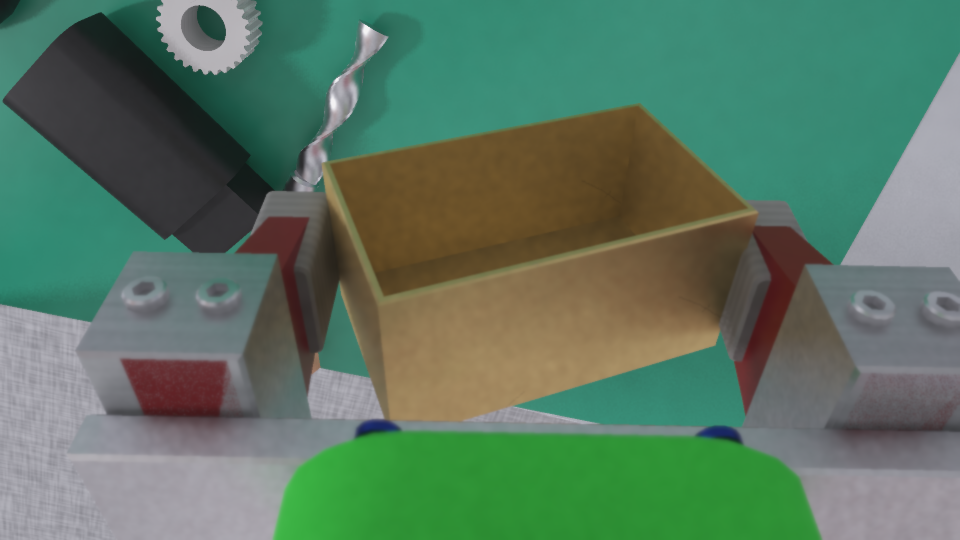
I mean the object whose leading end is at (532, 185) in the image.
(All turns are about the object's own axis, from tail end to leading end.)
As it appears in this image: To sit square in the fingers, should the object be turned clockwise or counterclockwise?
clockwise
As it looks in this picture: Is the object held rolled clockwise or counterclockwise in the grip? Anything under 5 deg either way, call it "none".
counterclockwise
